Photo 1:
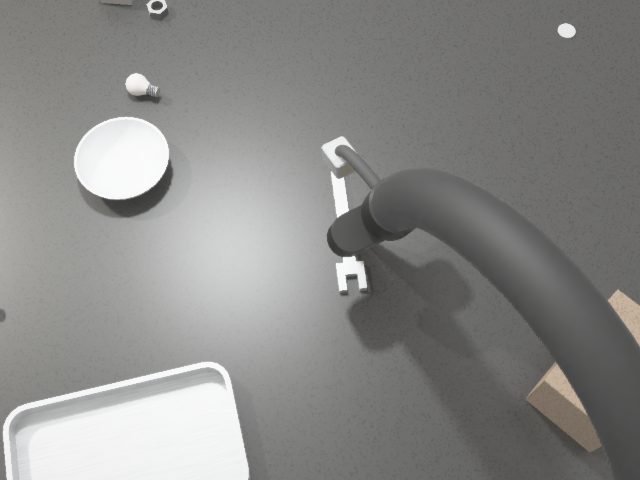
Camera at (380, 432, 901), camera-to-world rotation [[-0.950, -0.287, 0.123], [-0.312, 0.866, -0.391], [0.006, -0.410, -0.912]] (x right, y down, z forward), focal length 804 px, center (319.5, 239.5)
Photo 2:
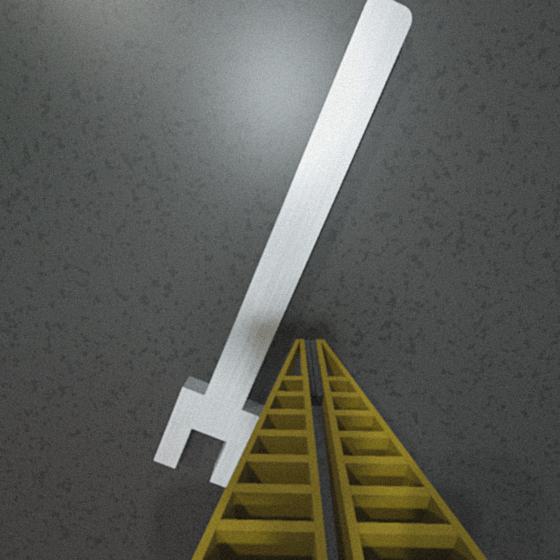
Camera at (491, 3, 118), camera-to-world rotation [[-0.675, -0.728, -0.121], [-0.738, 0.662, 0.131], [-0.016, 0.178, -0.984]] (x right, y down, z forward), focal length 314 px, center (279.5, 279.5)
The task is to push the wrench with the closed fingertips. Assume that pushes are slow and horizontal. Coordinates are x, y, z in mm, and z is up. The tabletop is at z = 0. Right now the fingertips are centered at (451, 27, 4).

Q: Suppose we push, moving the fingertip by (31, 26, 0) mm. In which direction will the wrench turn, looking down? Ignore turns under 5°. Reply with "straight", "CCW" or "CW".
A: CW

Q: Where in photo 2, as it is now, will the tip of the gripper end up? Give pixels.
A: (205, 330)

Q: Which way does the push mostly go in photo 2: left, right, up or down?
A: left

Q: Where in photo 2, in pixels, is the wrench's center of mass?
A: (270, 289)

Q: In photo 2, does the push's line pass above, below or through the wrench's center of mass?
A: Below it
